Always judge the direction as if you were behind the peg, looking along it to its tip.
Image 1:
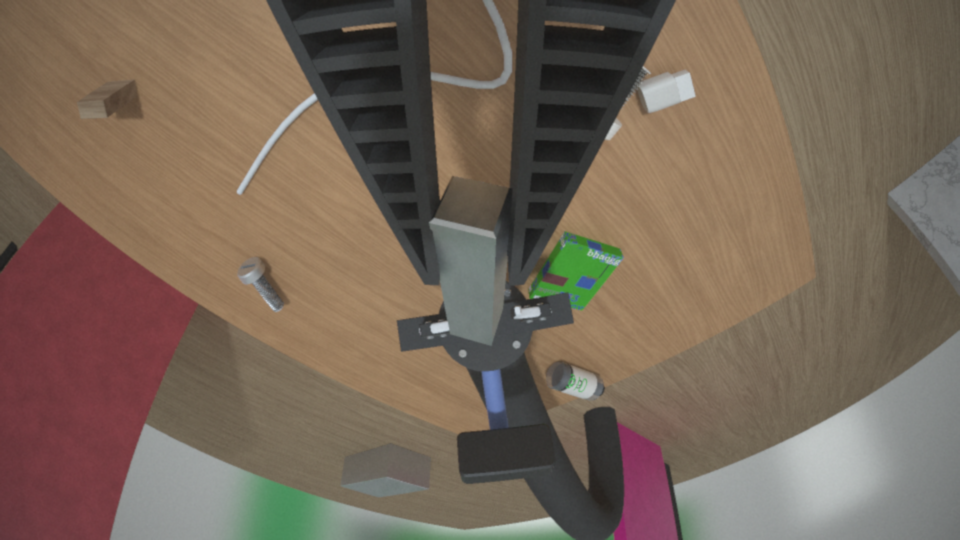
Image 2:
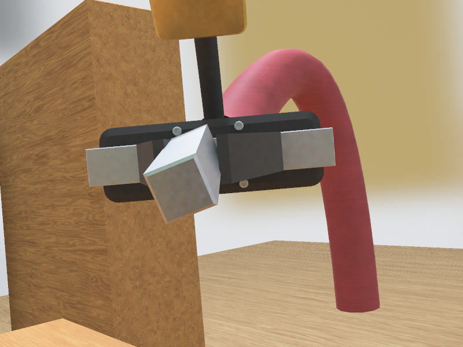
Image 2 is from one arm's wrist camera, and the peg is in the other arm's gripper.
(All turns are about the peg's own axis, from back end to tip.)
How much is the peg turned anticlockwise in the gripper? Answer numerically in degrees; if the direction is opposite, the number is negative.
-17.0
